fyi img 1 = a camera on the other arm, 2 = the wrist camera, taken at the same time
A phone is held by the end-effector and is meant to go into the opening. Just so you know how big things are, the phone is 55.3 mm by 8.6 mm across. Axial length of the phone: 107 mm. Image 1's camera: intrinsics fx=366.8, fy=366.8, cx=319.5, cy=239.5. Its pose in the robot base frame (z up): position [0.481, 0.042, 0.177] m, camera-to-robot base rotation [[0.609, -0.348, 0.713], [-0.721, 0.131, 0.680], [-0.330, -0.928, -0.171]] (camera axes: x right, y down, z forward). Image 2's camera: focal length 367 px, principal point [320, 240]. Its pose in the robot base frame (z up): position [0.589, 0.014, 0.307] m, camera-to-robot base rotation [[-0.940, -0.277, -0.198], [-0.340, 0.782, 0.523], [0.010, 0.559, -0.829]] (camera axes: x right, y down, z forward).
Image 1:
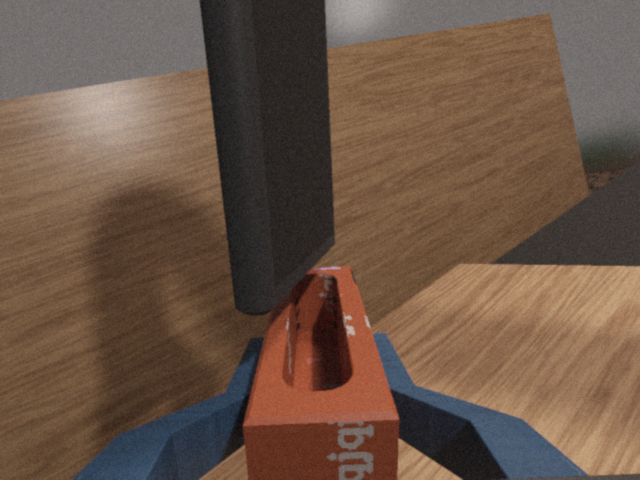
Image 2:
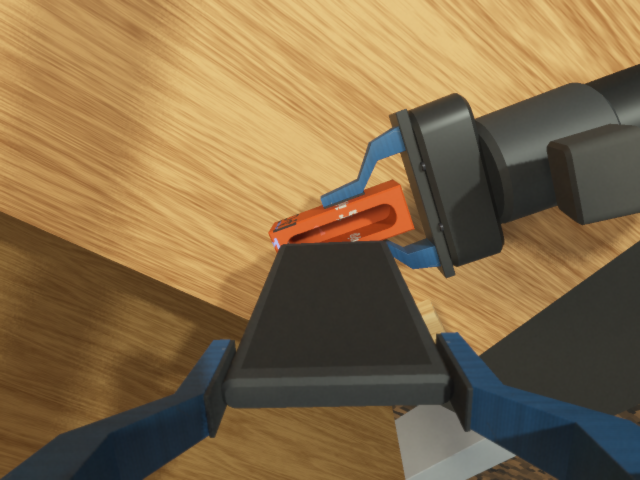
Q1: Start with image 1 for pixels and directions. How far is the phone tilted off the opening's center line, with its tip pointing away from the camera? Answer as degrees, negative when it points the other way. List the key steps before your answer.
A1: Tip at [296, 272]
50 mm back along its center line: [282, 69]
If it were straight, that would be at [287, 69]
The difference has a component of 0.6 px away from the camera
At about 0.84 px/mm, that's 0.6 / 0.84 = 0.7 mm
Its tail end leans asin(0.7 / 50) = 1° that way, so its tip points towards the camera
Final answer: -1

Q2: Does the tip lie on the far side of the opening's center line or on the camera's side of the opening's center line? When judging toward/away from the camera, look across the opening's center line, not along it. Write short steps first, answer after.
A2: Image 1: tip at [296, 272], opening at [315, 313]
Image 2: tip at [333, 249], opening at [341, 232]
Let g be the gap along the axis, d the offset away from image 1's camera, and s the offset to the right in image 1
s ≈ -4.5 mm
In image 1 it looks 11.1 mm out along the axis: 0.9 g + 0.44 d + 0.01 s = 11.1
In image 2 it looks -5.3 mm across the axis (right is positive): -0.97 d - 0.24 s = -5.3
Solving: g = 9.2 mm, d = 6.6 mm
Final answer: far side

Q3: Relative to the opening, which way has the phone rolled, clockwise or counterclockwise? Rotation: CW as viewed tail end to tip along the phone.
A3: clockwise

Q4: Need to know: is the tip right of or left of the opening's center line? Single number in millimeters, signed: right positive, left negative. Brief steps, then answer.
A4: Tip at [296, 272], opening at [315, 313]
Gap along the axis ≈ 9.1 mm
Pushed straight in, it lands at [298, 303]
Its miss has a component of 16.9 px left
Scale that way ≈ 3.77 px/mm
Offset = 16.9 / 3.77 = 4.5 mm
Final answer: -4.5
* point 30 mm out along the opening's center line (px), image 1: [311, 197]
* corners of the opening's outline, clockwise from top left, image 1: [294, 274], [335, 272], [355, 388], [279, 391]
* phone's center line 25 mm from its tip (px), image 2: [333, 267]
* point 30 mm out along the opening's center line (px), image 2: [343, 249]
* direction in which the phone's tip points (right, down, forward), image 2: [0.03, -0.30, 0.95]
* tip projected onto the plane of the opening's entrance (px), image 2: [332, 244]
